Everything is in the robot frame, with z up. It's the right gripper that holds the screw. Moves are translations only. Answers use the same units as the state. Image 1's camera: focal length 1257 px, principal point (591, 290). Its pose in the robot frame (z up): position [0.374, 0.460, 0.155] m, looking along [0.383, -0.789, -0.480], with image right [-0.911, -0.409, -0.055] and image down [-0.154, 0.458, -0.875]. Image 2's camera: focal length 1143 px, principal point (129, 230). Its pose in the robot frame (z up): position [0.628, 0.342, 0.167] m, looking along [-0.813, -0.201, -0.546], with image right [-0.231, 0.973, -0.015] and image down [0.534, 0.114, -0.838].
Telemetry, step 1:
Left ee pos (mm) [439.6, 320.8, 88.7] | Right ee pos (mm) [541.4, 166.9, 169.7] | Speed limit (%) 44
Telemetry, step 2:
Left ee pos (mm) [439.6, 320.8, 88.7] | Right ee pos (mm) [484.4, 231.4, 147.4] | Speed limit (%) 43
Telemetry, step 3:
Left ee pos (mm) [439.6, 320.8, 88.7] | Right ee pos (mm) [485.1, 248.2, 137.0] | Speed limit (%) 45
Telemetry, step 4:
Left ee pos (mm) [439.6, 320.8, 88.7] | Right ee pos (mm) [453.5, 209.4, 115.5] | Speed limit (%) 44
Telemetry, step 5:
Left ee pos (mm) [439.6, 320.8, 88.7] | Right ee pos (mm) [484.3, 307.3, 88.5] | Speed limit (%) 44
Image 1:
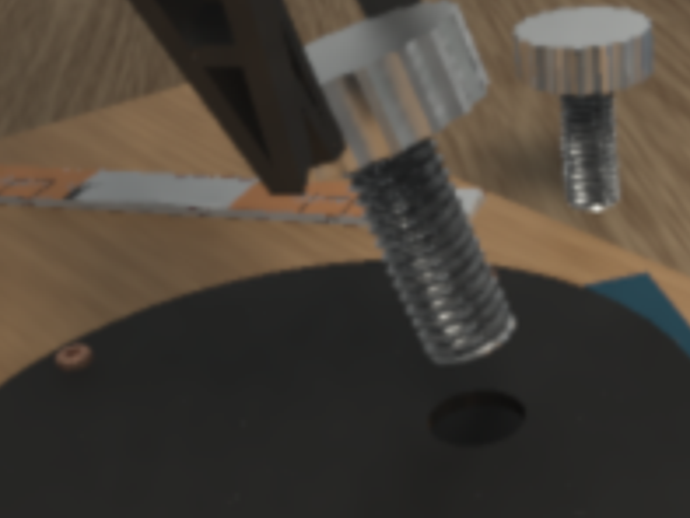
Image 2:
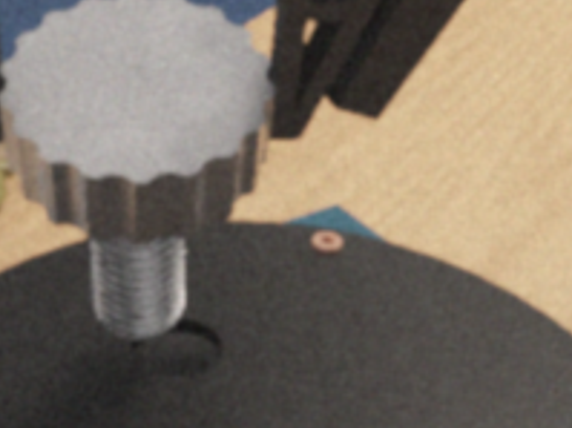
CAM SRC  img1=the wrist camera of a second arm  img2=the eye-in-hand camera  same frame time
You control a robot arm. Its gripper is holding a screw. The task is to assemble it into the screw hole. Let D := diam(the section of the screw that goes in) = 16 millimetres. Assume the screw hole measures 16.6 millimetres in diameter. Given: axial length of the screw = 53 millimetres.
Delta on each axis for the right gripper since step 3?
[-0.8, 59.1, -48.5]
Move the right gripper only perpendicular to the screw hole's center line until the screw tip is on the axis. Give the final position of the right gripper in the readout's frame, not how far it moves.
[481.3, 313.6, 88.5]
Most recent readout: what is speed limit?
44%
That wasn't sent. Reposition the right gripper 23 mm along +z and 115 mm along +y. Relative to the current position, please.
[0.0, 115.0, 23.0]
